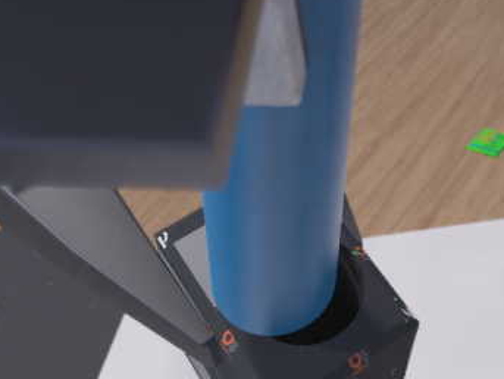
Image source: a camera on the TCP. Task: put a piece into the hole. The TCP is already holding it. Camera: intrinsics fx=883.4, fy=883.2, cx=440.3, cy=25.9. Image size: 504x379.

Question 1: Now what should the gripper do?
Tilt the piece's back end 4 deg to the near side, pivoting on its tip. Shift the piece 7 mm right and 1 mm to the far side. Then slide it straight in.
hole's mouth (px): (305, 286)
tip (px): (274, 277)
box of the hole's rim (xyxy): [245, 233, 364, 345]
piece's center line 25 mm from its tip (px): (274, 219)
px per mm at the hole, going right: 4.1
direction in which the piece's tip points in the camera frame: [-0.13, 0.70, 0.70]
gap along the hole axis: 9 mm
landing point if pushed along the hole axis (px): (275, 293)
